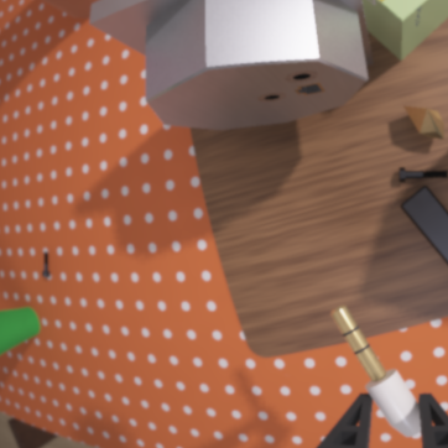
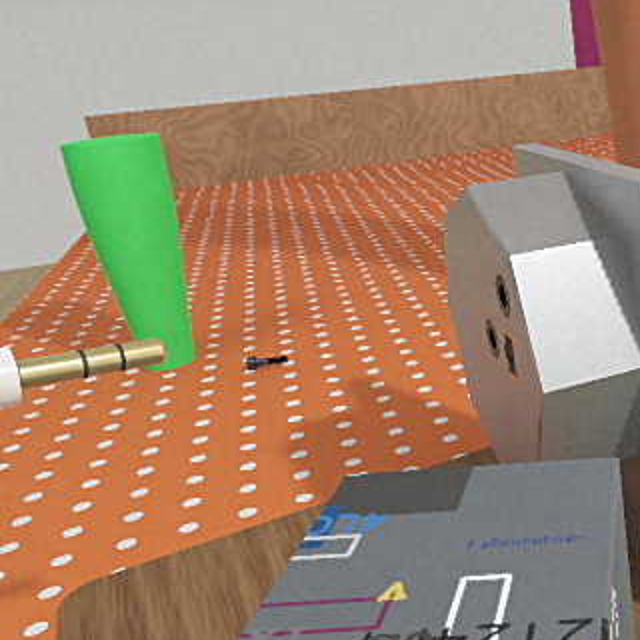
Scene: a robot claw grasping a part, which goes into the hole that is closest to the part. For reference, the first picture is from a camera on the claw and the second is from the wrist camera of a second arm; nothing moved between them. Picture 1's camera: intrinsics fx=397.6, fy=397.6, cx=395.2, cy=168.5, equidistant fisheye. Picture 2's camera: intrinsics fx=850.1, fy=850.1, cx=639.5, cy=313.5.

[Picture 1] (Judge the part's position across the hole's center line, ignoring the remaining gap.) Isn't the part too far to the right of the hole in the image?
No

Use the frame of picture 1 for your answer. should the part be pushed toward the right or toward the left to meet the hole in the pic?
toward the right

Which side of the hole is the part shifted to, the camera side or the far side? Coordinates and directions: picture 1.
The camera side, 4.2 mm.

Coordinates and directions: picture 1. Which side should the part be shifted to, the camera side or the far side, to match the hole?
The far side, 4.2 mm.

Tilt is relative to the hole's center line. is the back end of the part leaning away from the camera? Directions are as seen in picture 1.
no

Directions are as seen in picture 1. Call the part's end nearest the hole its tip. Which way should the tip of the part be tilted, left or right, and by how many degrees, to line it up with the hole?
Right, 19 degrees

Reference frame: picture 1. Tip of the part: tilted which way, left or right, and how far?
19° to the left
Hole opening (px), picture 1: (301, 76)
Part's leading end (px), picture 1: (337, 307)
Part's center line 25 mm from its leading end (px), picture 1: (373, 367)
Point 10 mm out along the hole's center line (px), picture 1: (304, 102)
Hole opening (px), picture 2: (502, 296)
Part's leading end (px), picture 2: (163, 350)
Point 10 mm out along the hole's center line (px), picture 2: (468, 303)
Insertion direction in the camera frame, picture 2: [0.89, -0.21, 0.40]
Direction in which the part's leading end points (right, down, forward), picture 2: [0.67, -0.16, 0.72]
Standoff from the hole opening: 84.7 mm
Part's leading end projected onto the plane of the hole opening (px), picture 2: (501, 281)
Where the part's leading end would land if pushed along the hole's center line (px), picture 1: (299, 73)
